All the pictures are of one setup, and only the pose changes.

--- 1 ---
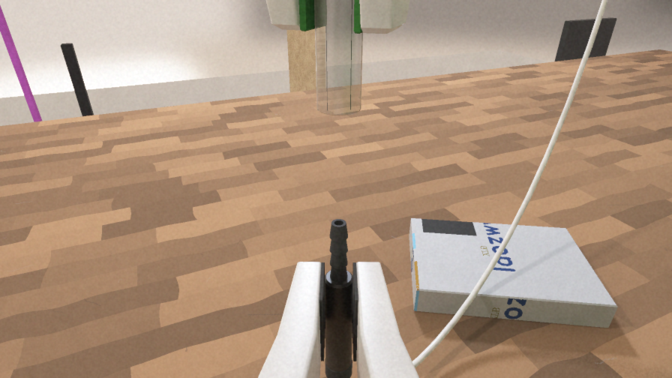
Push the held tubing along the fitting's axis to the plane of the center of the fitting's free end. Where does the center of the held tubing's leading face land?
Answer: (338, 222)

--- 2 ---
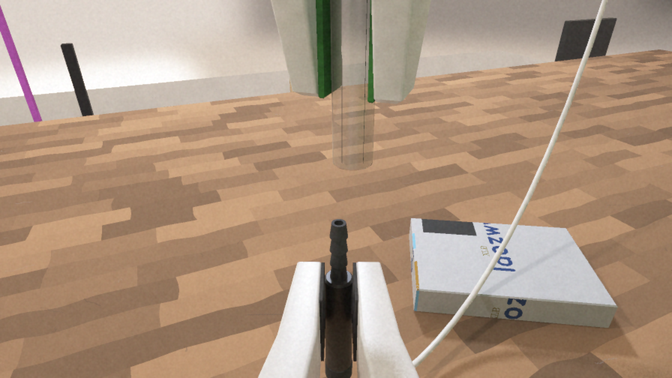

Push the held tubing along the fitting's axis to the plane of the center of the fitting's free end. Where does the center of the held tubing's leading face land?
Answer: (351, 217)

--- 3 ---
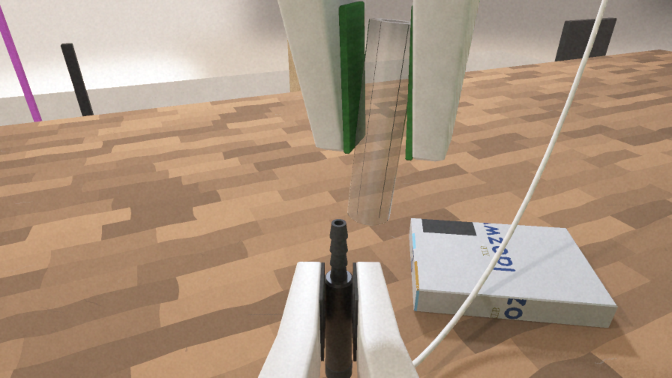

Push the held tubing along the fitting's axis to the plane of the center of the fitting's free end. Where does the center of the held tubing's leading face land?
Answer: (367, 240)

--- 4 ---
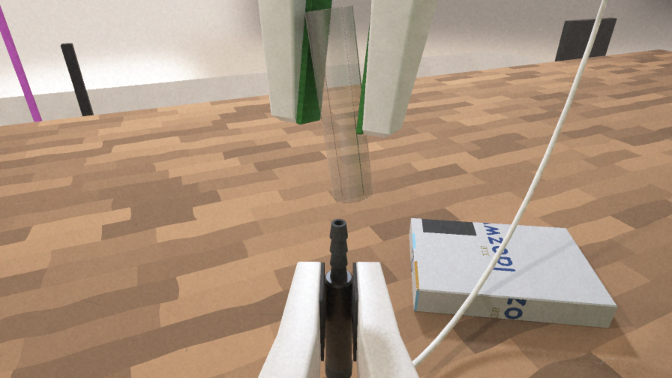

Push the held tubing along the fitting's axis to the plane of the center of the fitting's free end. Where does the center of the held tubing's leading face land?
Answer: (352, 225)

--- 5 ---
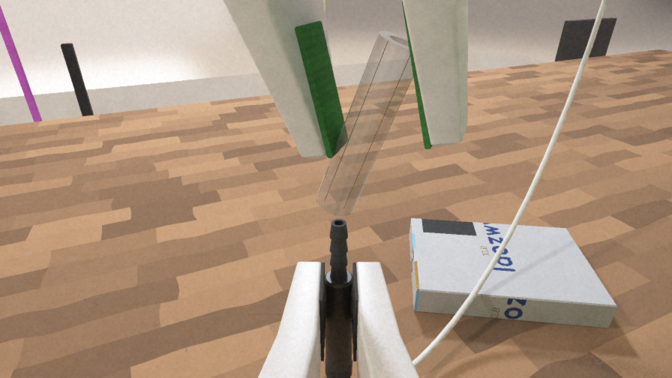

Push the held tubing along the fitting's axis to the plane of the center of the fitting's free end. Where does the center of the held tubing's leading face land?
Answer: (334, 222)

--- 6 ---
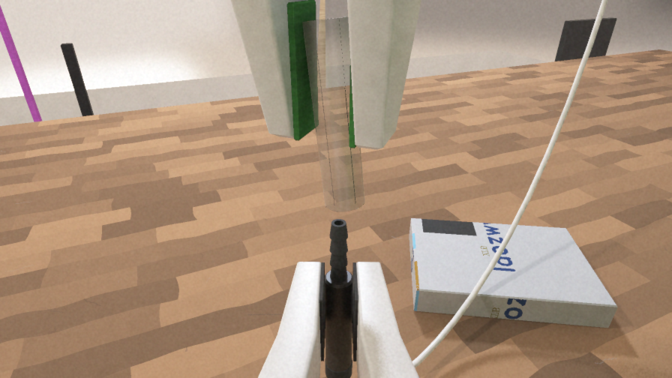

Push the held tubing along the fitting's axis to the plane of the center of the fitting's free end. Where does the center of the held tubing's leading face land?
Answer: (344, 227)

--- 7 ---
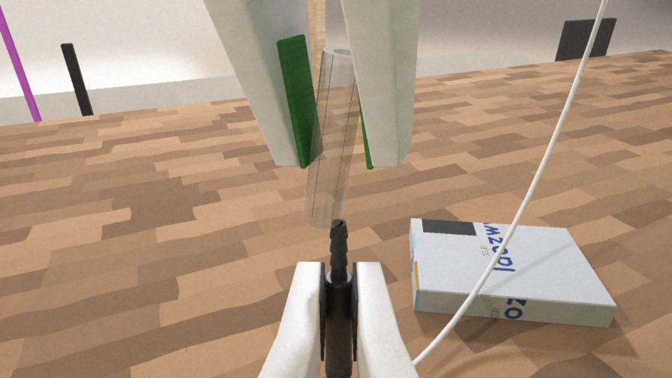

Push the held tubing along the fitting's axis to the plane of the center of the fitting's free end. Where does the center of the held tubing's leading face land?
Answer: (321, 221)

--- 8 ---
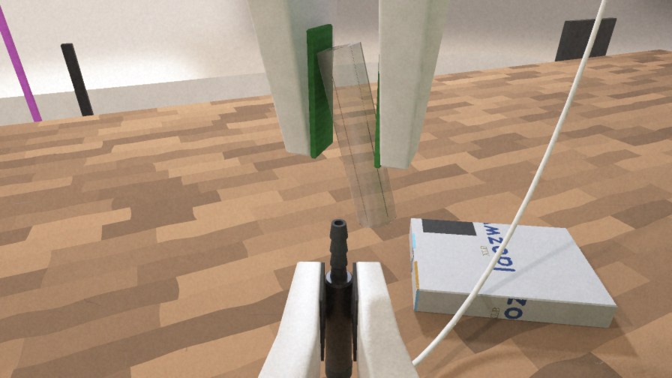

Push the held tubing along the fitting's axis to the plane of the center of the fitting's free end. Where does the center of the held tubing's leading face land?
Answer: (377, 226)
